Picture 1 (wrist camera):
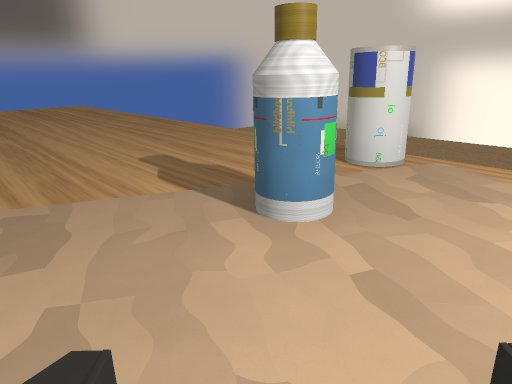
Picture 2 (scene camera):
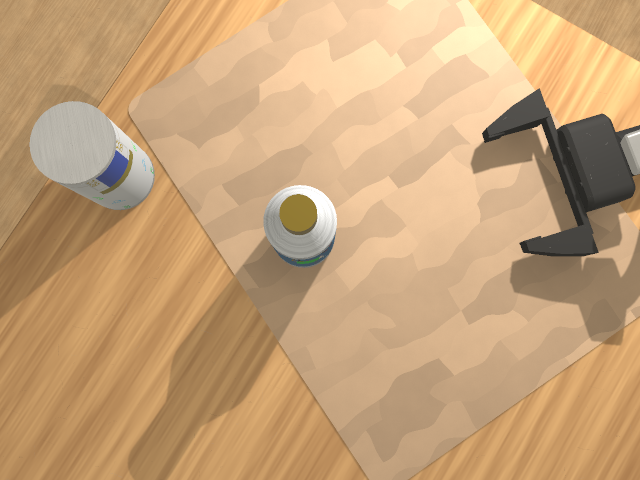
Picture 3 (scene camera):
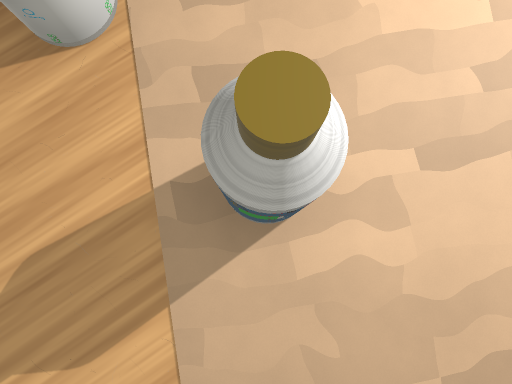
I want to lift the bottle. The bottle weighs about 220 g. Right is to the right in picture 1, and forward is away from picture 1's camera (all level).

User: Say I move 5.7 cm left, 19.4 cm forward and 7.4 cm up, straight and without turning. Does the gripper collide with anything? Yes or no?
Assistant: Yes

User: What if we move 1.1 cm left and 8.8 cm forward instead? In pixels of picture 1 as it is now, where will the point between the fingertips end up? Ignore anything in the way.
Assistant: [258, 233]

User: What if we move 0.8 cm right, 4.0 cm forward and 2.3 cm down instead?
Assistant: [309, 338]
